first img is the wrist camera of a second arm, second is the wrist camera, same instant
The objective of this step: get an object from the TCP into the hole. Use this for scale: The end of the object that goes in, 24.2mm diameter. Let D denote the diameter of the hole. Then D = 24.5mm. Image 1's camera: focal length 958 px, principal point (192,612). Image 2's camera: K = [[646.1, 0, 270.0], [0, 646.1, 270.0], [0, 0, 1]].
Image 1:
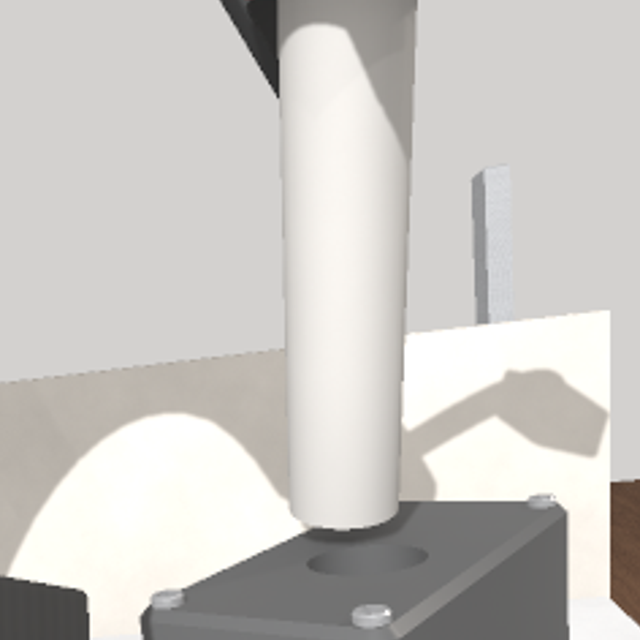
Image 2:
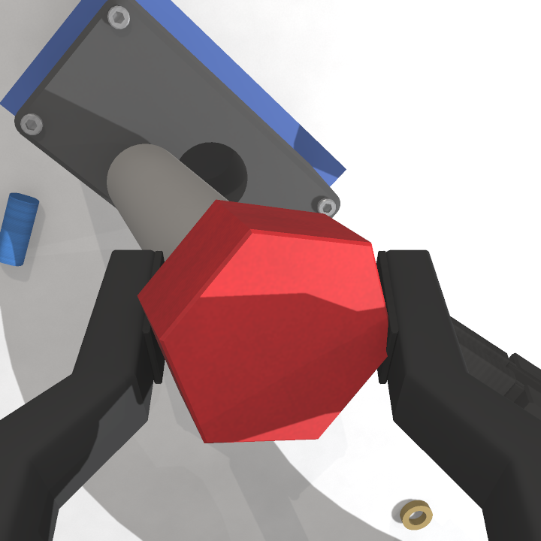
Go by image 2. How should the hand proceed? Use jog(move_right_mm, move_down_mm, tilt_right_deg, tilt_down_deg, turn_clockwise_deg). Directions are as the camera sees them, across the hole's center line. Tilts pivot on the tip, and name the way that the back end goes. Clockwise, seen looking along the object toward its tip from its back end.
jog(21.3, 1.8, -13, 1, 0)
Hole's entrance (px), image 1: (366,559)
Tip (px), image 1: (343,506)
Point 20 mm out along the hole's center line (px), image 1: (360,460)
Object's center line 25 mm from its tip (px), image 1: (344,396)
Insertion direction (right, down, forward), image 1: [0.12, 0.95, 0.28]
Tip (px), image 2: (145,181)
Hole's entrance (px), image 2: (211,178)
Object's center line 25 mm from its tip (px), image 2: (163,202)
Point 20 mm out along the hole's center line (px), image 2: (215,195)
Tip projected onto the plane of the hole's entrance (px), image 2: (145,176)
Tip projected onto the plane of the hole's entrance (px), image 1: (345,538)

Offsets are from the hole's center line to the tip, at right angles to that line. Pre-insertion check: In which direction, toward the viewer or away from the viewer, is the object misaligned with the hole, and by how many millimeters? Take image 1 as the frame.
Away from the viewer, 21.0 mm

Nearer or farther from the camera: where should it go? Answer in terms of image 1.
nearer
